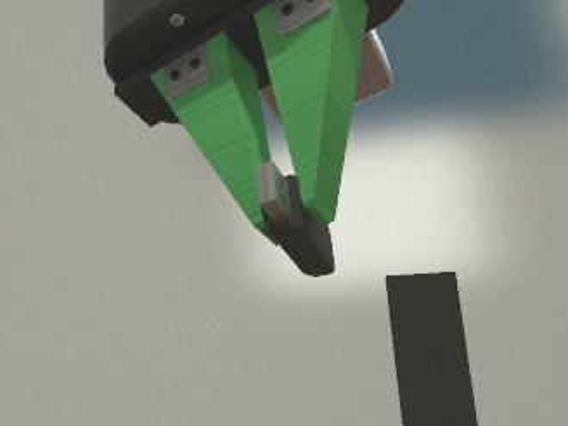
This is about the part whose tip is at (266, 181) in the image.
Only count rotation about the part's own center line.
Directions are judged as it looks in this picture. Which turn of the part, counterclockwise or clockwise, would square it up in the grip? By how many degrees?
counterclockwise, 7 degrees
